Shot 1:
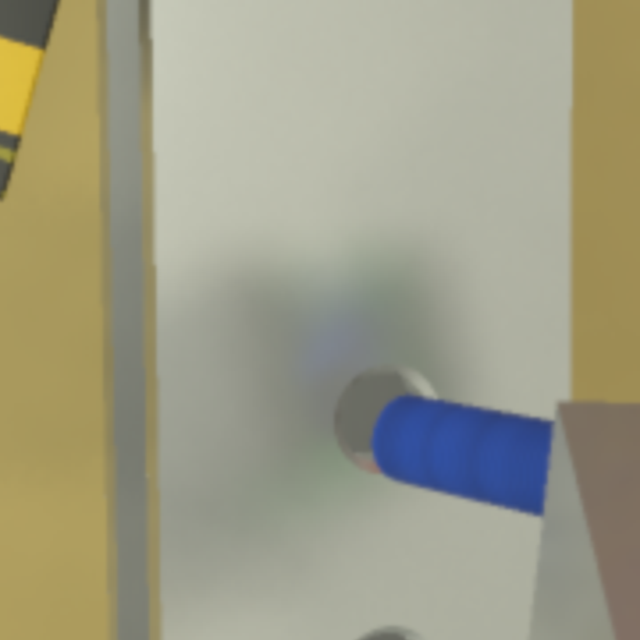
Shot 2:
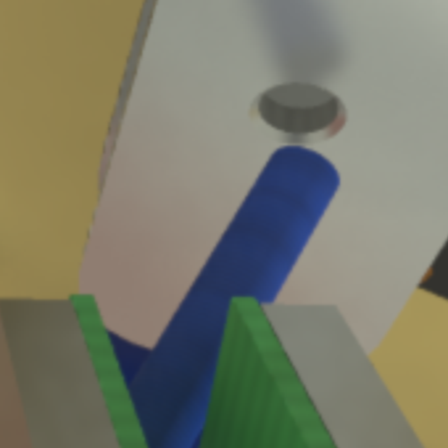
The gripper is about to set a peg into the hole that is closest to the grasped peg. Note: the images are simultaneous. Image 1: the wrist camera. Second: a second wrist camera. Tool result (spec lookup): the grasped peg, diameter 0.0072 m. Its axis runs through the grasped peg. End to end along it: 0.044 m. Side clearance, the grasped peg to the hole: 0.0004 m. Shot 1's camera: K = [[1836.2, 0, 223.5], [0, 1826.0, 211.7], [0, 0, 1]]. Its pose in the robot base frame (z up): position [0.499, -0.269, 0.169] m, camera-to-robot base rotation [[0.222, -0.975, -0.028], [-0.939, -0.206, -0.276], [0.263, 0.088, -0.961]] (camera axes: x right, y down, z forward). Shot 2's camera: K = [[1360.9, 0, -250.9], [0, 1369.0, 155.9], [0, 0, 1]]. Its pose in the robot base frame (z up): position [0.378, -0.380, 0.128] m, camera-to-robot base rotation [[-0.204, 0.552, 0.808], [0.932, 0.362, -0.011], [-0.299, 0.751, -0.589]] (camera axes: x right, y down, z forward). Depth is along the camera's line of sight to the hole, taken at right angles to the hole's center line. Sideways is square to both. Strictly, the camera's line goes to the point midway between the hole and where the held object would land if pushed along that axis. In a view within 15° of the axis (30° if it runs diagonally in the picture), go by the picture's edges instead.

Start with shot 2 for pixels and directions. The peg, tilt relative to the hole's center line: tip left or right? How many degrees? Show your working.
Tip at (304, 172)
30 mm back along its center line: (174, 390)
If it were straight, that would be at (284, 427)
The difference has a component of 112.4 px left
At about 11.71 px/mm, that's 112.4 / 11.71 = 9.6 mm
Its back end leans asin(9.6 / 30) = 19° that way, so its tip points right
Answer: right, 19°
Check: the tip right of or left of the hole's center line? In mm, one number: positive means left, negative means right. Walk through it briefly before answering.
Tip at (304, 172), hole at (297, 114)
Gap along the axis ≈ 7.7 mm
Pushed straight in, it lands at (308, 116)
Its miss has a component of 11.2 px right
Scale that way ≈ 10.17 px/mm
Offset = 11.2 / 10.17 = 1.1 mm
Answer: -1.1
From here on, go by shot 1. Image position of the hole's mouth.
(387, 419)
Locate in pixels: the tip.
(406, 438)
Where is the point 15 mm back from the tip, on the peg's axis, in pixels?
(535, 466)
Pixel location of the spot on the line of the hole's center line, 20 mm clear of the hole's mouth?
(479, 471)
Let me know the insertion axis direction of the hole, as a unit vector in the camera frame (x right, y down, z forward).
[-0.26, -0.09, 0.96]
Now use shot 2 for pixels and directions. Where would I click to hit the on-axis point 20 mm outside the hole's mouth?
(284, 265)
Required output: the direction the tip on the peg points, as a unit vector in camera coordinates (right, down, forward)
[0.59, -0.66, 0.46]
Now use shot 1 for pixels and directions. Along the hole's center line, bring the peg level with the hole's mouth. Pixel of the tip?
(374, 420)
